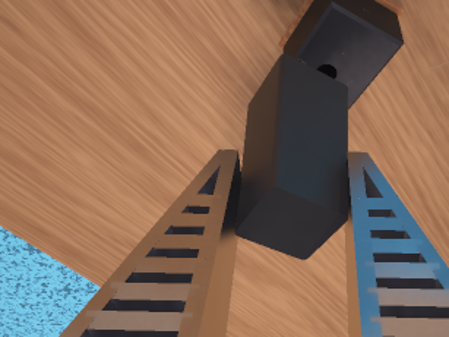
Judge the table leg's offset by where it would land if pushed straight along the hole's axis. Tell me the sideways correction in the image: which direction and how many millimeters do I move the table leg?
Right, 8.7 mm
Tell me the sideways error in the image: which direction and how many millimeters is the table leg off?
Left, 8.7 mm
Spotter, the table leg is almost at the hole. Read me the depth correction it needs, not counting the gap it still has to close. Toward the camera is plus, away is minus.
-5.8 mm
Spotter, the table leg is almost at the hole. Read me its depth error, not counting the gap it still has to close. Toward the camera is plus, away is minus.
+5.8 mm
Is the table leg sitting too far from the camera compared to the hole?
No
